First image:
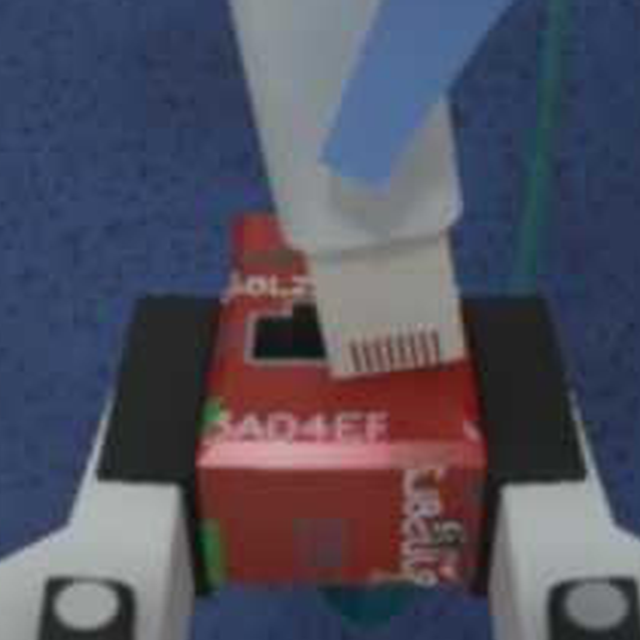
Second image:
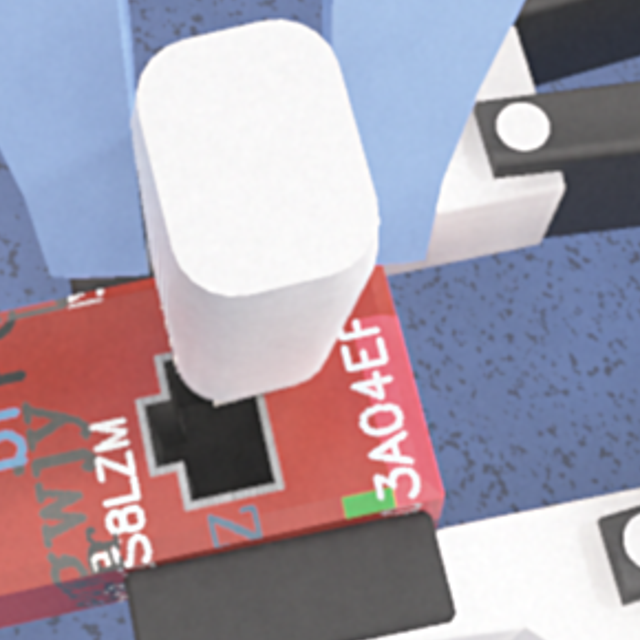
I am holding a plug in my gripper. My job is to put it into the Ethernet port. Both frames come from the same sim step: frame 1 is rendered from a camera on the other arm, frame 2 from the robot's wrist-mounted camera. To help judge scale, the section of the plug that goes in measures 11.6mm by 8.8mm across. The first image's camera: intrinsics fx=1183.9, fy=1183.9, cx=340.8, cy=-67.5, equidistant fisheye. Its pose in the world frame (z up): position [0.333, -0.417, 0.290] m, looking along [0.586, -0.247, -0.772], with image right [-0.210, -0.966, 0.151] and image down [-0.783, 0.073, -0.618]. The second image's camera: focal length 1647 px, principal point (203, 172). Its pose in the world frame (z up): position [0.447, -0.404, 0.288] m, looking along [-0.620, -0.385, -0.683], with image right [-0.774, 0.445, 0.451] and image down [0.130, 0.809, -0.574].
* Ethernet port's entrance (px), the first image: (318, 338)
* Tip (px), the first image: (396, 347)
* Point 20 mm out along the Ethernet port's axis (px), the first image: (316, 146)
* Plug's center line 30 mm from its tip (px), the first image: (341, 50)
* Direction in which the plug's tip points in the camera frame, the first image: [0.16, 0.93, 0.33]
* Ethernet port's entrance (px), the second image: (218, 421)
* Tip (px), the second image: (235, 327)
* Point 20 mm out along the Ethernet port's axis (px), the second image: (196, 349)
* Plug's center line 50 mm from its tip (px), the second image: (253, 179)
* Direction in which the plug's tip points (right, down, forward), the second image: [0.00, 0.25, 0.97]
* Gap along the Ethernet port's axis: 1 mm
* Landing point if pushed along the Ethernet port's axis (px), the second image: (236, 331)
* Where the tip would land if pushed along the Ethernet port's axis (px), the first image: (396, 357)

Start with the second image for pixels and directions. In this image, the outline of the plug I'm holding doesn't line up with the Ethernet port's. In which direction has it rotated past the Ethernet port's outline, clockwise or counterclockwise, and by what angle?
Counterclockwise, 2.0°.

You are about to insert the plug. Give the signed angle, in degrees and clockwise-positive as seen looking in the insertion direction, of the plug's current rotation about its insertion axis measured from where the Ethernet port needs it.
-2.0°

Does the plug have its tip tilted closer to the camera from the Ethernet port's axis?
No

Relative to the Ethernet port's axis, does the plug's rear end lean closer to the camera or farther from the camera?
Closer

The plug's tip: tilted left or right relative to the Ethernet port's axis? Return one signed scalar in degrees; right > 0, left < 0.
-2.6

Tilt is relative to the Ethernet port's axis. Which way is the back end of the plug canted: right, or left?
It's canted right.

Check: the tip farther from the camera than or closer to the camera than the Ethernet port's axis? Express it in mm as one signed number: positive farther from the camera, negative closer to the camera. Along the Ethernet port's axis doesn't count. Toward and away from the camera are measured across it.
7

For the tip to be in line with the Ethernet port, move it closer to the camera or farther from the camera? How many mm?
Closer, 7 mm

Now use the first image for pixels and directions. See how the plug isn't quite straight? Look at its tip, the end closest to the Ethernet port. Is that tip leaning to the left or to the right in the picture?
Right

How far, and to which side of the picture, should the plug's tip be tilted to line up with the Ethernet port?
9.4° to the left
